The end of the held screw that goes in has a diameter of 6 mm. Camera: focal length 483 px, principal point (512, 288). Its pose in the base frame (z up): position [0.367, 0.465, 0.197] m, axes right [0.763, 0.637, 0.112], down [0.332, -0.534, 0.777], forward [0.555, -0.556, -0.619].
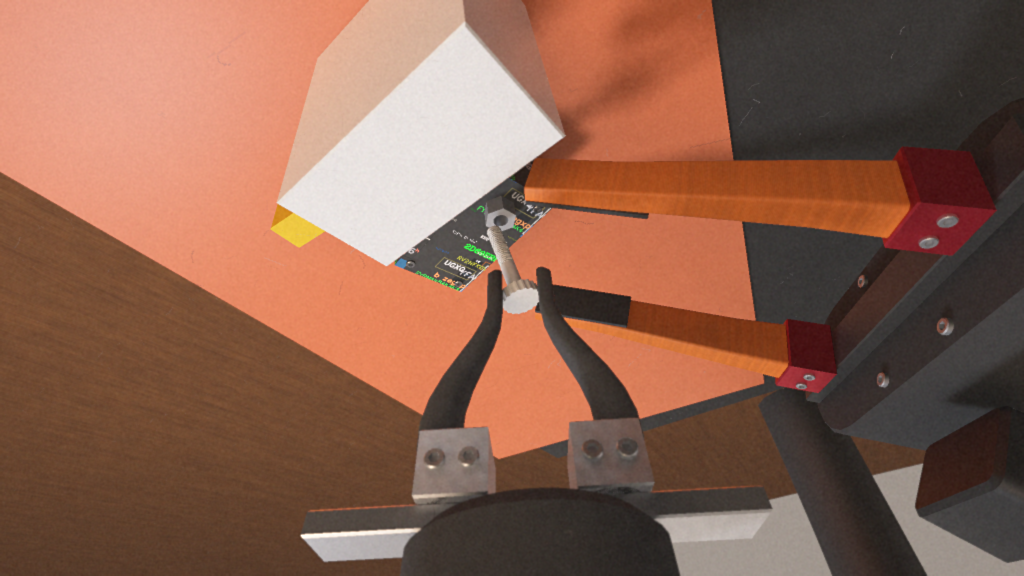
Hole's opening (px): (500, 220)
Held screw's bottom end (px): (493, 230)
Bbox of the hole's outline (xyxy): [493, 215, 508, 226]
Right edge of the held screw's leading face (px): (500, 228)
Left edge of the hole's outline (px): (493, 221)
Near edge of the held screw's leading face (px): (493, 225)
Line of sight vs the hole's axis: 44°
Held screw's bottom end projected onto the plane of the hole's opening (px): (492, 220)
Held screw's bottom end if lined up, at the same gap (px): (502, 231)

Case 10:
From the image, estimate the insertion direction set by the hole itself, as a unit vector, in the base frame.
[0.00, 0.00, -1.00]

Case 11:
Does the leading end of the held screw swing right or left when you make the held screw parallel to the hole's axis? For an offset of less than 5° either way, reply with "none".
Right

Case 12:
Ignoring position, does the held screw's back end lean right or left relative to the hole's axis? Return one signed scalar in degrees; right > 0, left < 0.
10

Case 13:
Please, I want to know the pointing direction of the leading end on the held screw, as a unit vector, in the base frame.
[-0.13, -0.13, -0.98]

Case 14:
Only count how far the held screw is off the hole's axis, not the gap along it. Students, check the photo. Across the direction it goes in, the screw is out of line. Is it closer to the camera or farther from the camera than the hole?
Closer

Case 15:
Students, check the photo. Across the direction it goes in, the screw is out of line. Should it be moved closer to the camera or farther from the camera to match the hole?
Farther

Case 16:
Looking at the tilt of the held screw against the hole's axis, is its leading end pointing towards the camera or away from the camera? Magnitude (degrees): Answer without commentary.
0°

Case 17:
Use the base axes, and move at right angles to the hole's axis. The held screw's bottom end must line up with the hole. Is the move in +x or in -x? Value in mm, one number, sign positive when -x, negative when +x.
-3.1
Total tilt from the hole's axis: 10°
